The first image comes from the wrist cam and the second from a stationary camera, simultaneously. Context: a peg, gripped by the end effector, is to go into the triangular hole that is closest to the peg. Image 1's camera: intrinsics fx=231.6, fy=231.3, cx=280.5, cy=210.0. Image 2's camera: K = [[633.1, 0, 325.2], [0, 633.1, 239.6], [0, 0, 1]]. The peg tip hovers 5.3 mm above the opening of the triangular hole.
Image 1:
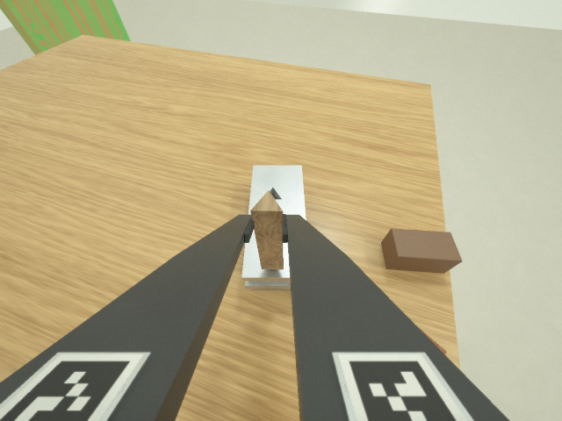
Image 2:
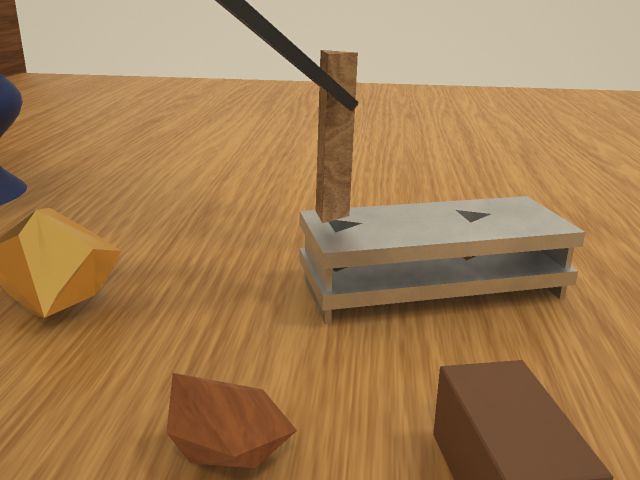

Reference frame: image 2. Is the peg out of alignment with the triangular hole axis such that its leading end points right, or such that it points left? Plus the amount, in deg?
1° left
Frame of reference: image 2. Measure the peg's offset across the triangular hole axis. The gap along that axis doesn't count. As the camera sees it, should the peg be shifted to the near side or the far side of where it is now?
the far side
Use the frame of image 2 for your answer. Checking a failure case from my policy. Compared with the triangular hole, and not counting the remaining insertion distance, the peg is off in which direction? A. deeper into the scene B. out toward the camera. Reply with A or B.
B
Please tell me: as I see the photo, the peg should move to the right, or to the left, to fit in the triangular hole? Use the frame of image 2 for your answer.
To the right
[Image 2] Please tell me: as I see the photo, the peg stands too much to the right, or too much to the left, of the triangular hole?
Too much to the left
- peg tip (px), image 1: (272, 263)
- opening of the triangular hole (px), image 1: (271, 258)
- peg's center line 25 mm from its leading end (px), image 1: (271, 248)
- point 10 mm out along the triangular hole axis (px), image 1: (270, 253)
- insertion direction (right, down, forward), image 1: [0.00, 0.59, 0.81]
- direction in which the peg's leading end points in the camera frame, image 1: [0.01, 0.61, 0.79]
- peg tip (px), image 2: (329, 216)
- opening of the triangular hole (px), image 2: (341, 224)
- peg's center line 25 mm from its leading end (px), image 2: (331, 165)
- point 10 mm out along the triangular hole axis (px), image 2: (342, 205)
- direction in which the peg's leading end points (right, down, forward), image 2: [-0.03, 0.93, 0.37]
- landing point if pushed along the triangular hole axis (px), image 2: (328, 227)
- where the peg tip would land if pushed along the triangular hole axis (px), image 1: (273, 266)
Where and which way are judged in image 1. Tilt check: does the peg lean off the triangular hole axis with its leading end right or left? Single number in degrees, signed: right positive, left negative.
0
